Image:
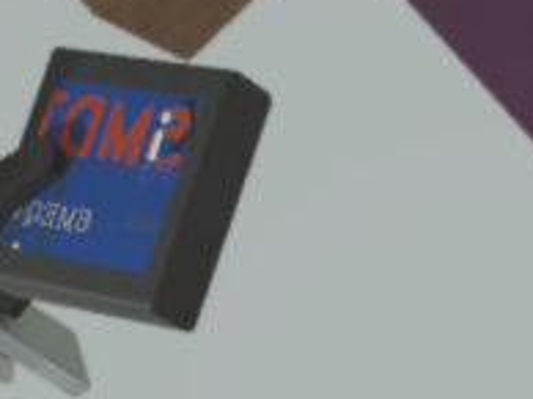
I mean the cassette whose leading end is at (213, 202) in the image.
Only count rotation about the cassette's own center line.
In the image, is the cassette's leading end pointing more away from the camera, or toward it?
toward

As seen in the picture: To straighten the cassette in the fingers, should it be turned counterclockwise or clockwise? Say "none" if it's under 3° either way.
clockwise

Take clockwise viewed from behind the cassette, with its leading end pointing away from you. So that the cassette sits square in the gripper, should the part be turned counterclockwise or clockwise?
counterclockwise

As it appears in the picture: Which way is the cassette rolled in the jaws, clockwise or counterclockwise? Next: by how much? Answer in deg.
5° counterclockwise

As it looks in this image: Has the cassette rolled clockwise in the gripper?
no
